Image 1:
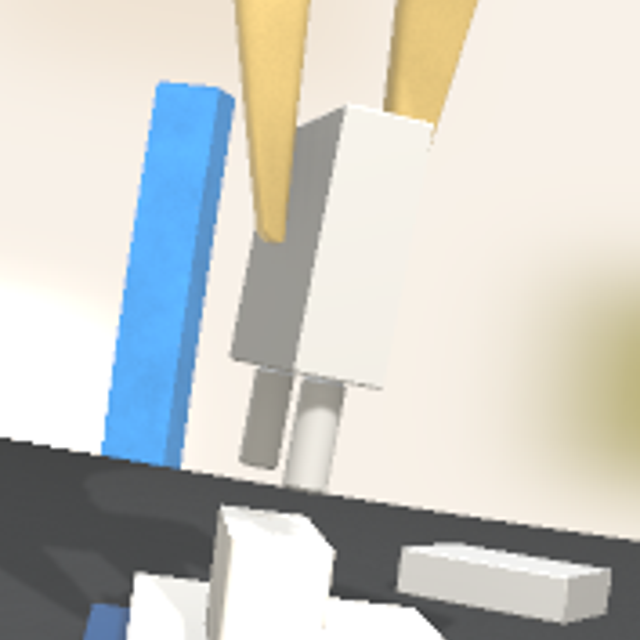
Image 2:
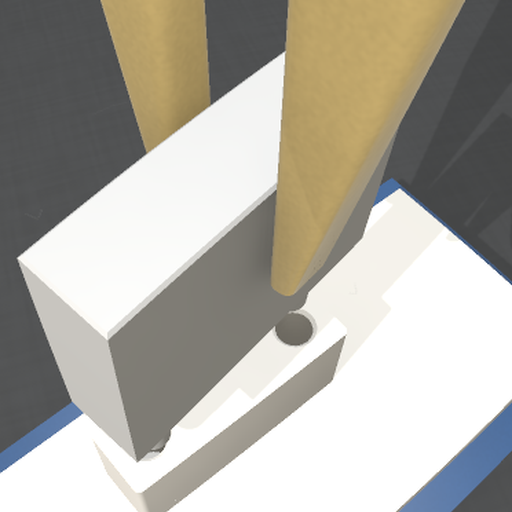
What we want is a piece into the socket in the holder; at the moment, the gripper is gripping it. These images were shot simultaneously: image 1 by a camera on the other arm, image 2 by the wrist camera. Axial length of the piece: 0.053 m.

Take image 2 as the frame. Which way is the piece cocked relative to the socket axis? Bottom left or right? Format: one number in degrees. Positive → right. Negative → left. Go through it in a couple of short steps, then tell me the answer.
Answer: Bottom at [223, 361]
50 mm back along its center line: [238, 164]
If it were straight, that would be at [224, 151]
The difference has a component of 14.0 px right
At about 9.28 px/mm, that's 14.0 / 9.28 = 1.5 mm
Its upper end leans asin(1.5 / 50) = 2° that way, so its bottom points left
Answer: -2
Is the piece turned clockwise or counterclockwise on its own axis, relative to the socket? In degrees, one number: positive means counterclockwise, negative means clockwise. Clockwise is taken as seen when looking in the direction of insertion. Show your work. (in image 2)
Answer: Across its bottom, its midline runs from [209, 350] to [237, 373]
Matched to the socket, that would run from [211, 348] to [235, 375]
So it's rolled about 8° counterclockwise
Answer: 8
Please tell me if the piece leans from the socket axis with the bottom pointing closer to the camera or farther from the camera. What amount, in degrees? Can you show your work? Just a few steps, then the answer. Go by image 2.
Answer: If it were straight, the piece would be seen about 27° from end-on
It's seen about 25° from end-on
Its upper end leans 27 - 25 = 2° closer to the camera, so its bottom points farther from the camera
Answer: farther, 2 degrees
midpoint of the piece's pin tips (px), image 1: [279, 477]
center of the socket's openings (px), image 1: [272, 526]
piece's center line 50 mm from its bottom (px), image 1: [342, 151]
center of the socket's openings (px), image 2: [222, 380]
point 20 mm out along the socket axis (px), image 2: [223, 323]
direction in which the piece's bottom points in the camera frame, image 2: [-0.05, 0.47, 0.88]
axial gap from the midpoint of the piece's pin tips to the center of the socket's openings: 7.4 mm
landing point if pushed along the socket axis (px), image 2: [223, 381]
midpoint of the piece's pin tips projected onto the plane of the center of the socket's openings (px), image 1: [272, 526]
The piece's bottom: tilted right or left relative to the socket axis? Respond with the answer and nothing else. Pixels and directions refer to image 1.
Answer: left
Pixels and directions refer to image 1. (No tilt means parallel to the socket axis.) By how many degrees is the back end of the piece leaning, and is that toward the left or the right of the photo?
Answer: 3°, toward the right.
